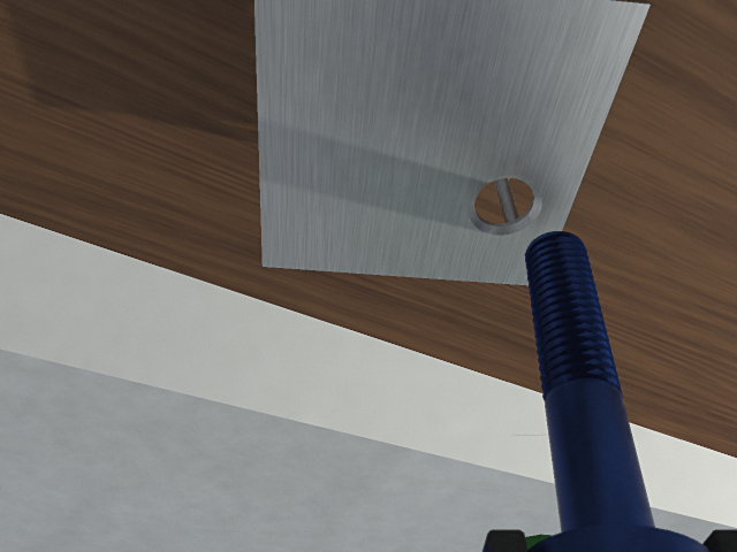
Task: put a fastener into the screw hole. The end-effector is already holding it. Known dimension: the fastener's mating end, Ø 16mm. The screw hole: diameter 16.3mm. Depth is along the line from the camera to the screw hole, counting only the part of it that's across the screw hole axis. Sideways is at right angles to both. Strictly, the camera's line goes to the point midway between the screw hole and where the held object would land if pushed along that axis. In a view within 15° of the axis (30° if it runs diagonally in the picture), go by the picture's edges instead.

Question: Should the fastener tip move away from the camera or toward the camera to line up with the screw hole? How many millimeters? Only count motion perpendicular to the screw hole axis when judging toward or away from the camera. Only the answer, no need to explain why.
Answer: Toward, 10.9 mm
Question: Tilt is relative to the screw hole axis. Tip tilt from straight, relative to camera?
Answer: 3° away from the camera.
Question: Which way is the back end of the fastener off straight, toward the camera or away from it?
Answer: Toward the camera, by 3°.
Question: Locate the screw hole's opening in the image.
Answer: (505, 206)
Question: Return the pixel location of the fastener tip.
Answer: (554, 252)
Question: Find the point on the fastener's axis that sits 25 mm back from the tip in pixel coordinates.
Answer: (567, 319)
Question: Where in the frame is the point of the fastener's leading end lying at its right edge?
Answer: (582, 246)
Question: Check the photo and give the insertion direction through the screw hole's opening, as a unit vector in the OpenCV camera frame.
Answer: [0.00, -0.67, 0.74]
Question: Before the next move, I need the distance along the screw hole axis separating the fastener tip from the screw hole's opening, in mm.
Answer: 12.1 mm
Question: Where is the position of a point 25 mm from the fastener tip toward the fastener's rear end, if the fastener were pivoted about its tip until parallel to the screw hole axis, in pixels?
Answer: (578, 320)
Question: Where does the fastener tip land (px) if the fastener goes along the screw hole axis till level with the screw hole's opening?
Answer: (545, 225)
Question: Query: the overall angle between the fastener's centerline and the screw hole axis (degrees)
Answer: 6°
